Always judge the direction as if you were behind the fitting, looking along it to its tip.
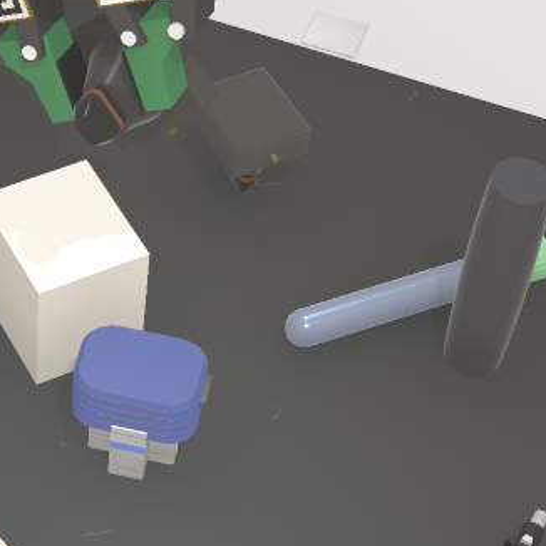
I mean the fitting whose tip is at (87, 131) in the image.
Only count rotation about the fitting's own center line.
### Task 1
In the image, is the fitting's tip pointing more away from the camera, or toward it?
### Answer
toward
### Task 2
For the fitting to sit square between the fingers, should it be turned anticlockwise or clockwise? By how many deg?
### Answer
17 deg anticlockwise
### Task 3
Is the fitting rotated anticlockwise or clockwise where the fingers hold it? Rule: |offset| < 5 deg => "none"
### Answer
clockwise
